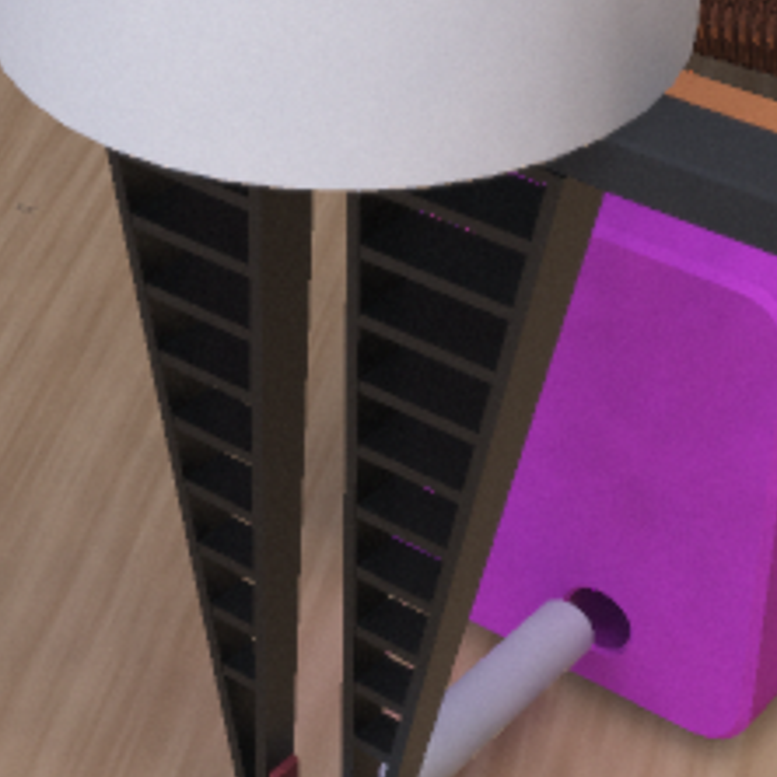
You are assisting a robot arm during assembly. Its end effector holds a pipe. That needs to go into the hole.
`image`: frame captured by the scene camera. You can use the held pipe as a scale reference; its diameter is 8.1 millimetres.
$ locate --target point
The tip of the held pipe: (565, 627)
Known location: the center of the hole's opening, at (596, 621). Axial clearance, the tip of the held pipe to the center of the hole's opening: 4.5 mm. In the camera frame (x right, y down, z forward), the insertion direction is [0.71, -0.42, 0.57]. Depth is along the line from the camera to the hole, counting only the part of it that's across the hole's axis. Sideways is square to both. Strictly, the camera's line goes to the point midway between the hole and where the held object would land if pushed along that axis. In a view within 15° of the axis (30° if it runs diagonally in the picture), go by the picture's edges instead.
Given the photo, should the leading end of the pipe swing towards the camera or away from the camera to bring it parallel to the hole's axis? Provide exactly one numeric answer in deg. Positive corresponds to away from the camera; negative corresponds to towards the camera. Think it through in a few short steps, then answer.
Leading end at (565, 627)
30 mm back along its center line: (436, 744)
If it were straight, that would be at (431, 751)
The difference has a component of 7.9 px towards the camera
At about 4.94 px/mm, that's 7.9 / 4.94 = 1.6 mm
Its back end leans asin(1.6 / 30) = 3° that way, so its leading end points away from the camera
=> -3

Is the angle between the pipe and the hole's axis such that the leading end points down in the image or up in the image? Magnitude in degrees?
0°

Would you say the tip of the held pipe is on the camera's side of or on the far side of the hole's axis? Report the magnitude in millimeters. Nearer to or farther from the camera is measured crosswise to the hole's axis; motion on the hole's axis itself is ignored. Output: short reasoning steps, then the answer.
Leading end at (565, 627), hole at (596, 621)
Gap along the axis ≈ 4.5 mm
Pushed straight in, it lands at (584, 609)
Its miss has a component of 0.5 px away from the camera
Scale that way ≈ 5.1 px/mm
Offset = 0.5 / 5.1 = 0.1 mm
=> Far side, 0.1 mm
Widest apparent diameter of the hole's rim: 74 px
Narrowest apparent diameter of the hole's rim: 47 px
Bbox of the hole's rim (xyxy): [565, 590, 627, 651]
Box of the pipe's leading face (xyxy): [538, 599, 593, 654]
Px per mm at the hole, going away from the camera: 5.1
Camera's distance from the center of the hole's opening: 38.2 cm
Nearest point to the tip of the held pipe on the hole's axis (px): (577, 638)
